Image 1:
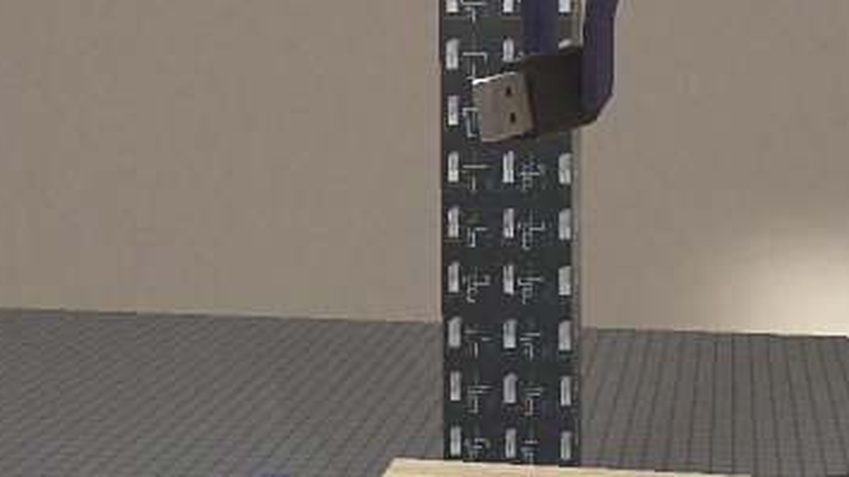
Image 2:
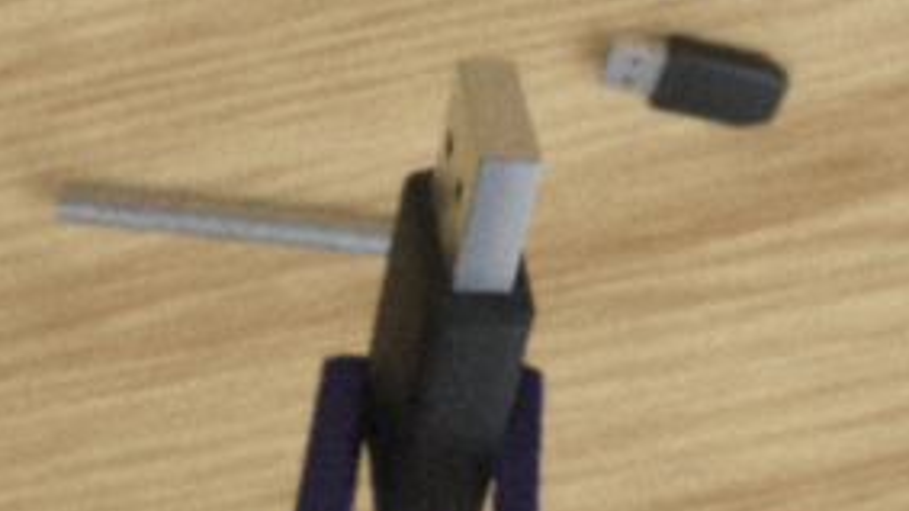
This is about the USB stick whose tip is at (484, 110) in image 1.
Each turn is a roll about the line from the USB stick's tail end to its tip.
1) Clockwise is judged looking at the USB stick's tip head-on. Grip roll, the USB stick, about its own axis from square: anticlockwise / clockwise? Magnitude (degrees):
12° anticlockwise
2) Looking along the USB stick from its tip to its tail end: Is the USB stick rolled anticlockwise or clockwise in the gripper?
anticlockwise
